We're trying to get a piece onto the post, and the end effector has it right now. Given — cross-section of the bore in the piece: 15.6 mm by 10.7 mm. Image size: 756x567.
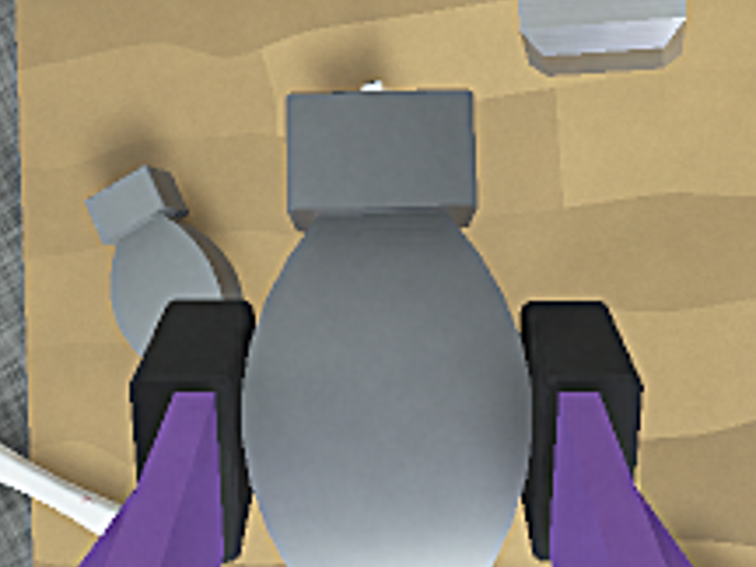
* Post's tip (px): [603, 62]
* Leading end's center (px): [380, 109]
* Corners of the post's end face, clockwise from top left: [543, 56], [664, 47], [662, 68], [548, 76]
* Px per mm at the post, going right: 10.5
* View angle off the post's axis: 71°
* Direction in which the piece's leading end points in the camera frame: [-0.03, -0.99, 0.17]

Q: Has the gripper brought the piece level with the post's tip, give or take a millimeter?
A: Yes
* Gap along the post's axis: 0.4 mm
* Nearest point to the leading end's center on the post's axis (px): [604, 66]
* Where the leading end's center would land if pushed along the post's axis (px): [380, 105]
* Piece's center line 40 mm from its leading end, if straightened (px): [380, 487]

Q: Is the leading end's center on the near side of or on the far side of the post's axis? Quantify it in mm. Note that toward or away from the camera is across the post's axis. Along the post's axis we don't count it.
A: Far side, 12.1 mm

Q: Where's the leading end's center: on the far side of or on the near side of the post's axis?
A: Far side

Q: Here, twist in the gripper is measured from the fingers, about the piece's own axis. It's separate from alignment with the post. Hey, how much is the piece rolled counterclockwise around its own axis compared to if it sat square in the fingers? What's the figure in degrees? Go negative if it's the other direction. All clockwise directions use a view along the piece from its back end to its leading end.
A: 0

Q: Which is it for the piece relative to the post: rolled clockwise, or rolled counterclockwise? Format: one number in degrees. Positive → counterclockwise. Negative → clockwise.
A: -13

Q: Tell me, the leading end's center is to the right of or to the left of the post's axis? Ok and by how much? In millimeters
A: Left, 22.9 mm

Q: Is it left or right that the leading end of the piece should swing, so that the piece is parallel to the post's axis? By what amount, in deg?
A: Right, 1°
